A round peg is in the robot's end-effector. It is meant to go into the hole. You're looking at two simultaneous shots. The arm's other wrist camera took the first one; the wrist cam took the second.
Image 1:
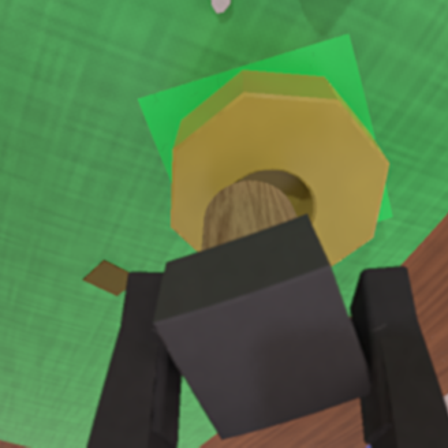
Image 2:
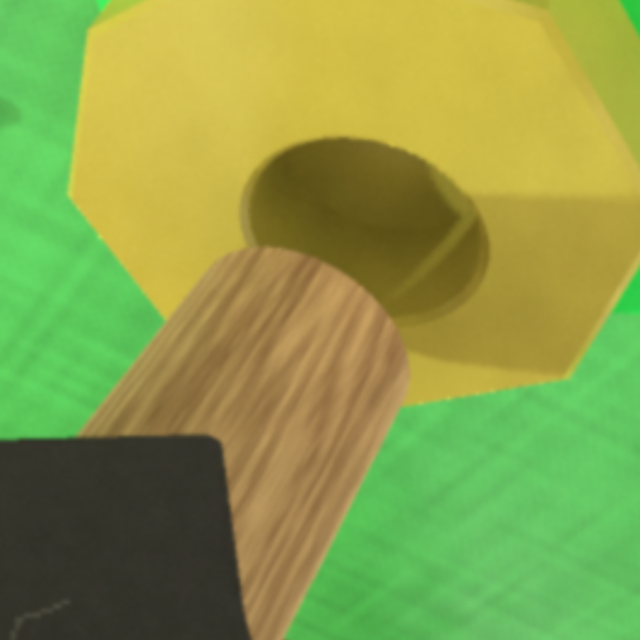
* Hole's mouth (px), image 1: [269, 210]
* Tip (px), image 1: [249, 224]
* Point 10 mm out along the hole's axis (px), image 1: [271, 227]
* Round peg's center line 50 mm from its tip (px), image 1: [263, 315]
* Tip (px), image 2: [297, 341]
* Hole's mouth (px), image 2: [358, 236]
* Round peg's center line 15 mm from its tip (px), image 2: [243, 426]
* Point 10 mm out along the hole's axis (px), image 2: [341, 291]
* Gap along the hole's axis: 13.6 mm
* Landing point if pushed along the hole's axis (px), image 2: [323, 266]
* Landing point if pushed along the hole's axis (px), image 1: [248, 201]

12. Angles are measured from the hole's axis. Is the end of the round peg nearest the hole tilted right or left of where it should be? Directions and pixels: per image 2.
right

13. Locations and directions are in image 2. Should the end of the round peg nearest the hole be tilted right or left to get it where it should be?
left

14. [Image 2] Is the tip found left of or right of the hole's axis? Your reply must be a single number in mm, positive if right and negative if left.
-3.0

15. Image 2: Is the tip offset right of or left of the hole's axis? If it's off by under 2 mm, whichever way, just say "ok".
Left

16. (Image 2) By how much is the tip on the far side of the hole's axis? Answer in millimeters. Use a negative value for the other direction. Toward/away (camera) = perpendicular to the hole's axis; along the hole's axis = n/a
7.0

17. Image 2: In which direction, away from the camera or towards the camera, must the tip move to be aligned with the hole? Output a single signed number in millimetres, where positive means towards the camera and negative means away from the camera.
7.0

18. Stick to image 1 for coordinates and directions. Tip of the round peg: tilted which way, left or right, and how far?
3° to the left

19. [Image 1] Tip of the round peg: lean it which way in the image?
Right
